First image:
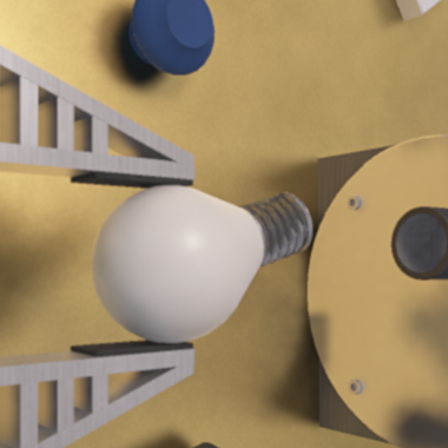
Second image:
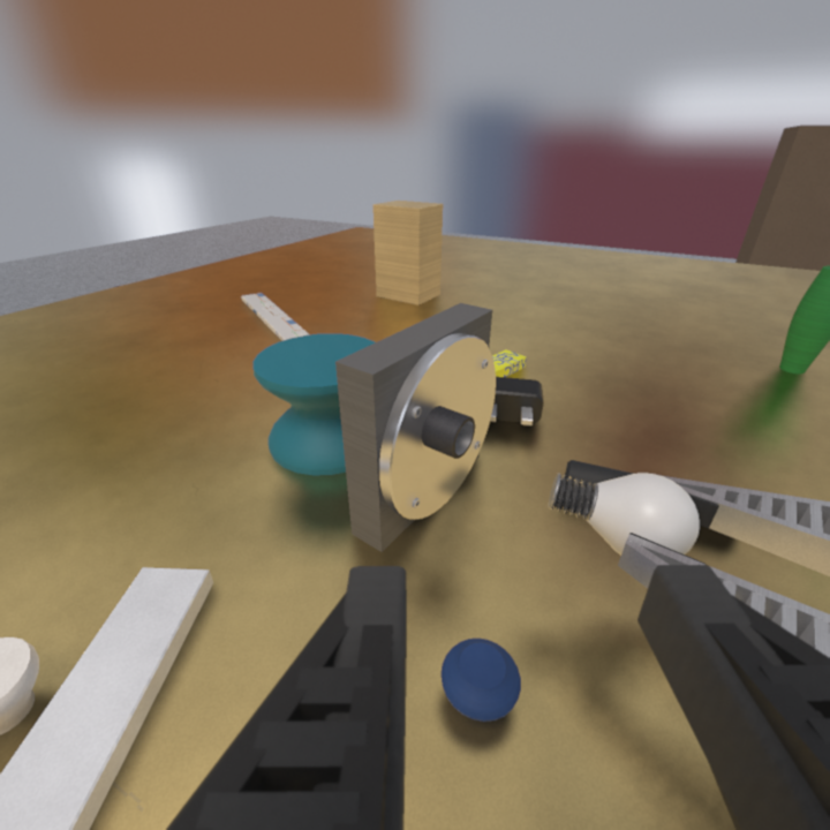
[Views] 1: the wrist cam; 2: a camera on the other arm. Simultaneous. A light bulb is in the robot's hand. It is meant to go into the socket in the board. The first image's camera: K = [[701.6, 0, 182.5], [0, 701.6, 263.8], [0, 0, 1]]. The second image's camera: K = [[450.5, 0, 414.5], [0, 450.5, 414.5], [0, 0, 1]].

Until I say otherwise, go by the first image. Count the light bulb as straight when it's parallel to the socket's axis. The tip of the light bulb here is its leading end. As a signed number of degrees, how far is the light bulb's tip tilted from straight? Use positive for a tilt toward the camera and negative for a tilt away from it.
+5°
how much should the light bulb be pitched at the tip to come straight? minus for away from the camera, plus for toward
-5°
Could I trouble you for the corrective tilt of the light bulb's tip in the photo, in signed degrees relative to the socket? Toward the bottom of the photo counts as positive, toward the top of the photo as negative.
+17°
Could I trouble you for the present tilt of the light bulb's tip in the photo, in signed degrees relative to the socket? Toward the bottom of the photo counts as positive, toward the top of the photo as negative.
-17°
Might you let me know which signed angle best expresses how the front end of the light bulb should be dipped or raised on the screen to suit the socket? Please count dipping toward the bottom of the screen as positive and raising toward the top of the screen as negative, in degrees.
+17°
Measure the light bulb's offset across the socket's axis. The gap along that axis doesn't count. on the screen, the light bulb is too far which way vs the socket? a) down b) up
b
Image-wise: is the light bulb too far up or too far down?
Too far up
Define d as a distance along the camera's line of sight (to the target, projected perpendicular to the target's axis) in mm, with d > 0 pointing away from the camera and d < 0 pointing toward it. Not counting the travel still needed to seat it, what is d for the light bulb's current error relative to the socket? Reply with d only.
5
